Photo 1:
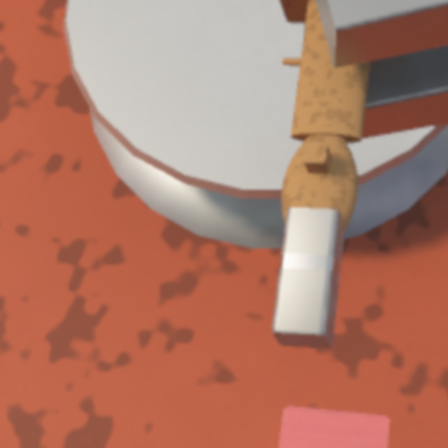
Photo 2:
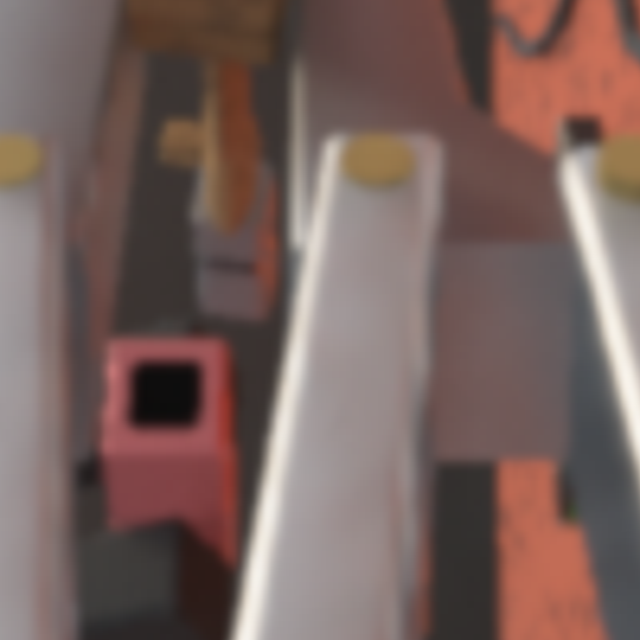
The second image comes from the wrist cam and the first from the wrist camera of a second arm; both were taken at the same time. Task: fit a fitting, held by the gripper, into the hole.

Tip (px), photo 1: [302, 340]
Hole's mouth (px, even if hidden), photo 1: [335, 420]
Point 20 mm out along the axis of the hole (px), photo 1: [356, 223]
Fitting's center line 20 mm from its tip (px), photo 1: [323, 161]
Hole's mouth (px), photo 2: [165, 394]
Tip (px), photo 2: [239, 286]
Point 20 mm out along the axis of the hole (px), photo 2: [153, 257]
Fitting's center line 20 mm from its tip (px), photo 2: [230, 141]
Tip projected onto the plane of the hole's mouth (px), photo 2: [242, 346]
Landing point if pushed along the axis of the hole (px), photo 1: [291, 429]
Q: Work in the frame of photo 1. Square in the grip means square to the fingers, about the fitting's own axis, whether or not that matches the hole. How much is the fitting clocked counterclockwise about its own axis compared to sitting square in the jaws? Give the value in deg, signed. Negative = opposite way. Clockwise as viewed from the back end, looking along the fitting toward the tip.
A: -9
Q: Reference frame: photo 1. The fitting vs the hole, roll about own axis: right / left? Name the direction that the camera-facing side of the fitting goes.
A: Left
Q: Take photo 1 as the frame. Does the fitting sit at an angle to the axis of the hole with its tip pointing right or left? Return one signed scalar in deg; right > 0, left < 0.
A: 0
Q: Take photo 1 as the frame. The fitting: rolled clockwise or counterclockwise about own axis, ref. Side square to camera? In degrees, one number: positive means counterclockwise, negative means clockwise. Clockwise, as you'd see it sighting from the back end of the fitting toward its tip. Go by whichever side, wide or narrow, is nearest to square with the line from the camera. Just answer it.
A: -11
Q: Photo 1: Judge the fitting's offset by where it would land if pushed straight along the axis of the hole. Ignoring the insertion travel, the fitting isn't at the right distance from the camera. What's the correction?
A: Bring it closer to the camera.
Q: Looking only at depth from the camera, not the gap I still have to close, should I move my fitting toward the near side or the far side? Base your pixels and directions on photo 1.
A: Toward the near side.
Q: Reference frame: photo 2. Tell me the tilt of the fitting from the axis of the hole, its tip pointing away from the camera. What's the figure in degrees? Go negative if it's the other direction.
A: 0
